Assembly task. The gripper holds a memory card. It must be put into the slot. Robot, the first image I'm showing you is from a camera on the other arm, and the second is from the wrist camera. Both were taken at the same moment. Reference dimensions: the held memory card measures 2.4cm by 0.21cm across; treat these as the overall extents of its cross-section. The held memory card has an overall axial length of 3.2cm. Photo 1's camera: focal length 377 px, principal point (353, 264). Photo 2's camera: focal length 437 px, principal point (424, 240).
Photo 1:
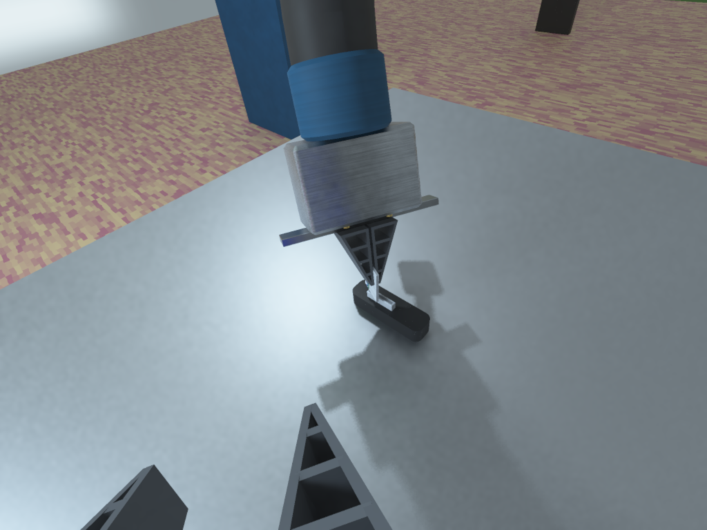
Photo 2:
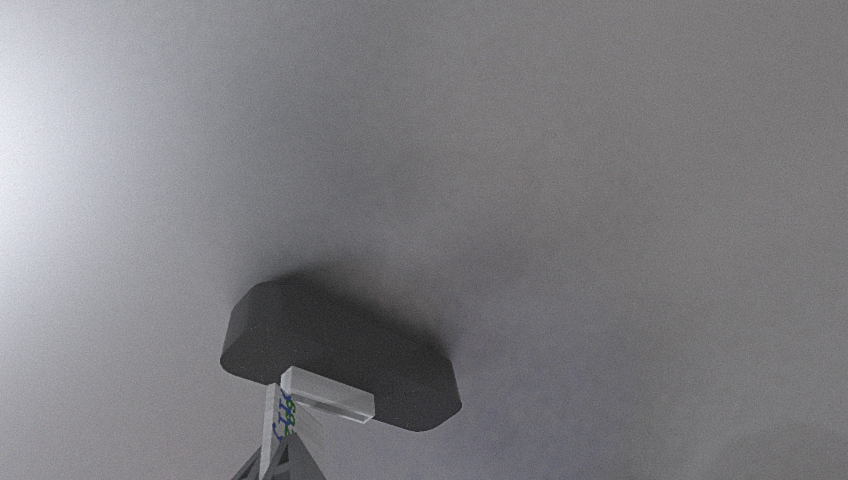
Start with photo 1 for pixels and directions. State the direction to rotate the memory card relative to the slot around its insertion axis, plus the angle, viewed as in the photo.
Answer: counterclockwise, 27°
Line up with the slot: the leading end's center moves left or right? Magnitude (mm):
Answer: Right, 7.6 mm
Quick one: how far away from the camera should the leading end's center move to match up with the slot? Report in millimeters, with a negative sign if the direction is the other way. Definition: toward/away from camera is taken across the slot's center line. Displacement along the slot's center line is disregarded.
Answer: -4.5
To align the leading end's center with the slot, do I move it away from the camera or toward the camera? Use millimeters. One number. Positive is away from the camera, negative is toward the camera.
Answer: -4.5
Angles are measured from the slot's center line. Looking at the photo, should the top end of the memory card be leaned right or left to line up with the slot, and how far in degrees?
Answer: Left, 2°
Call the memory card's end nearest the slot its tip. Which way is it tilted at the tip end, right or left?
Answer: left
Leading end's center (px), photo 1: (371, 292)
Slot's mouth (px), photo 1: (380, 296)
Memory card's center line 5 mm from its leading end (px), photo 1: (371, 288)
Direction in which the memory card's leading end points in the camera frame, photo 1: [0.04, 0.72, 0.70]
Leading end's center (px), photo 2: (297, 406)
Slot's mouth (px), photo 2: (329, 408)
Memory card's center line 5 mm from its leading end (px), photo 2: (296, 425)
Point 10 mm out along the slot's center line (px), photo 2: (329, 445)
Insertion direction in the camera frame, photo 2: [-0.16, -0.63, 0.76]
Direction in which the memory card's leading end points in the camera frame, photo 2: [-0.20, -0.61, 0.76]
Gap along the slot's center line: 1.2 mm
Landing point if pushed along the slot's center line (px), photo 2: (297, 402)
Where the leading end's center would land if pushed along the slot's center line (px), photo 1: (371, 293)
